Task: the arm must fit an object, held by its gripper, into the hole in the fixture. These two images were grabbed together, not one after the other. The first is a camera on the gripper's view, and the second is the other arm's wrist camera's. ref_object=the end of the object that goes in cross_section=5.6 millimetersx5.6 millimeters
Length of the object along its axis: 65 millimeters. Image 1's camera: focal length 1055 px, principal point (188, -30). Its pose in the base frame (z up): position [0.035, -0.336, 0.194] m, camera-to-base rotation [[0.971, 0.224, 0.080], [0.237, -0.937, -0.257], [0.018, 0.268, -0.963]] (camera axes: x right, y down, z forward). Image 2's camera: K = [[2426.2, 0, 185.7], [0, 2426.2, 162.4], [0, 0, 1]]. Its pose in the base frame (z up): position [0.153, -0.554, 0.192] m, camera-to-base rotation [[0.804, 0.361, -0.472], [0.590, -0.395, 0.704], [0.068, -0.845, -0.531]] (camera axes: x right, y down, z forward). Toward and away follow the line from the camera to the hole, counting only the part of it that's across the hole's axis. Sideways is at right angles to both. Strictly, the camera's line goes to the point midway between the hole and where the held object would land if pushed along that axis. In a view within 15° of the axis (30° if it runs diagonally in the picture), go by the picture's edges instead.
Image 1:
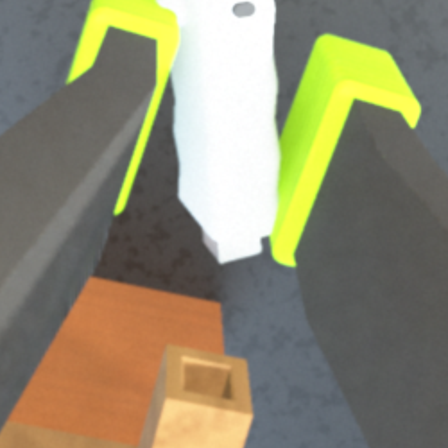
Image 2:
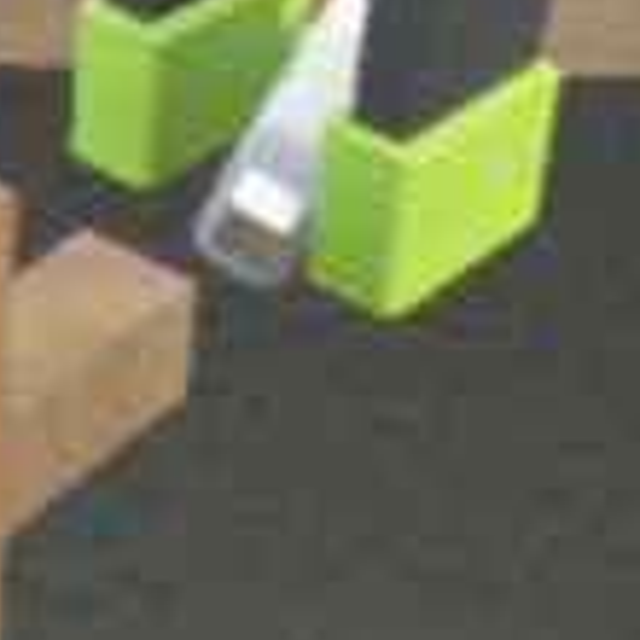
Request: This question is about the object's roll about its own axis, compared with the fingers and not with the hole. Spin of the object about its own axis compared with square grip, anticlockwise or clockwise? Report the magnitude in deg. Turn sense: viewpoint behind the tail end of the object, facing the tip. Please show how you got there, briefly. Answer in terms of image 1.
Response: Across its tip, its midline runs from (211, 253) to (251, 242)
Square in the fingers, that would run from (210, 249) to (253, 246)
So it's rolled about 20° anticlockwise
=> Anticlockwise, 20 degrees

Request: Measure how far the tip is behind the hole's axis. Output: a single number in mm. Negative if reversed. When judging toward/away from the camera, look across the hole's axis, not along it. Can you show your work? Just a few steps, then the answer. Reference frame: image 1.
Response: Image 1: tip at (231, 247), hole at (207, 378)
Image 2: tip at (246, 239), hole at (135, 312)
Let g be the gap along the axis, d the offset away from image 1's camera, and s the offset to the right in image 1
s ≈ -1.7 mm
In image 1 it looks 15.9 mm out along the axis: 0.82 g + 0.57 d = 15.9
In image 2 it looks 11.7 mm out along the axis: 0.75 g - 0.42 d + 0.51 s = 11.7
Solving: g = 17.9 mm, d = 2.1 mm
=> 2.1

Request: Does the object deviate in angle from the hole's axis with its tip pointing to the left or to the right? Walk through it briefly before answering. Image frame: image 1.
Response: Tip at (231, 247)
30 mm back along its center line: (218, 28)
If it were straight, that would be at (292, 33)
The difference has a component of 72.4 px to the left
At about 8.25 px/mm, that's 72.4 / 8.25 = 8.8 mm
Its tail end leans asin(8.8 / 30) = 17° that way, so its tip points to the right
=> Right

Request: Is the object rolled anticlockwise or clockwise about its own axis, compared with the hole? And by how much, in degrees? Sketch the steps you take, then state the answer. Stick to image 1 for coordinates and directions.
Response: Across its tip, its midline runs from (211, 253) to (251, 242)
Matched to the hole, that would run from (210, 249) to (253, 246)
So it's rolled about 20° anticlockwise
=> Anticlockwise, 20 degrees

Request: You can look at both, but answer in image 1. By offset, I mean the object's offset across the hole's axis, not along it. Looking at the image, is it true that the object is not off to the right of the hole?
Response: Yes

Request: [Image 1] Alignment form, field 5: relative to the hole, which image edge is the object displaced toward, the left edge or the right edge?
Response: Left edge

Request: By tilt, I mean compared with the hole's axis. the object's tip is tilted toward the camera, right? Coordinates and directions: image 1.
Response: no

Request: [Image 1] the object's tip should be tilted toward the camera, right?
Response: yes
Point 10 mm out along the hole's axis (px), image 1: (226, 313)
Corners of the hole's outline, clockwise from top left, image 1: (183, 358), (230, 367), (232, 398), (184, 389)
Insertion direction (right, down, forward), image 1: [-0.24, 0.94, 0.26]
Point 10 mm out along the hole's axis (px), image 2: (206, 260)
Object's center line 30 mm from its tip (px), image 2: (338, 82)
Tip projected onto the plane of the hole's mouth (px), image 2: (122, 329)
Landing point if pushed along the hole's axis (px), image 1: (198, 365)

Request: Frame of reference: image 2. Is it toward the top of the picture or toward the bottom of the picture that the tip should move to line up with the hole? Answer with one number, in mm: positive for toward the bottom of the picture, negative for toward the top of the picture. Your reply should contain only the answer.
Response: -0.5
